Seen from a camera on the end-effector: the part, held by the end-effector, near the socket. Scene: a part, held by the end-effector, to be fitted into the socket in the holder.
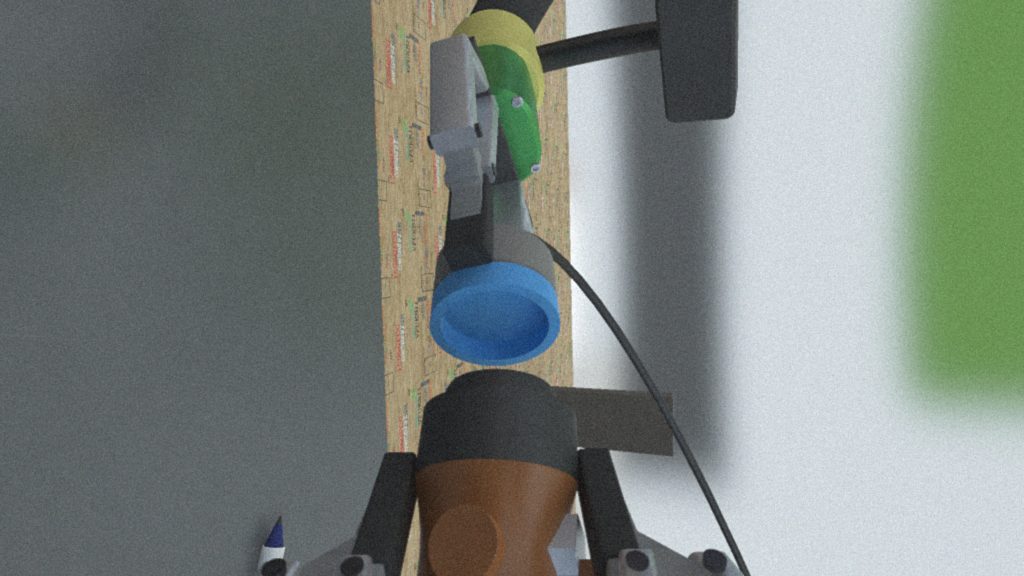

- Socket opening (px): [495, 328]
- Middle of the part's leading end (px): [500, 392]
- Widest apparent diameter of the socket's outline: 108 px
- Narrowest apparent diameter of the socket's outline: 68 px
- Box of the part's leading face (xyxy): [448, 368, 553, 412]
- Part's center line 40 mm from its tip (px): [493, 547]
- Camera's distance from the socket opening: 16.3 cm
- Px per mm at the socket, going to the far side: 2.1
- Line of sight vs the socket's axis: 51°
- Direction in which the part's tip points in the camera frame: [0.04, -0.81, 0.59]
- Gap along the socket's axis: 20 mm
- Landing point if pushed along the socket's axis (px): [500, 337]
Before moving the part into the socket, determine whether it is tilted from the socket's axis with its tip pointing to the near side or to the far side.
Near side
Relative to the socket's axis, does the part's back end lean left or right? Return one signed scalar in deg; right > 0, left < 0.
-3
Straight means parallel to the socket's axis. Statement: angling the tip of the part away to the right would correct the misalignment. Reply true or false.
false
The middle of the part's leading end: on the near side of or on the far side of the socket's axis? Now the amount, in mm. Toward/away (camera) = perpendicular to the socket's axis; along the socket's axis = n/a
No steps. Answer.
Far side, 4 mm
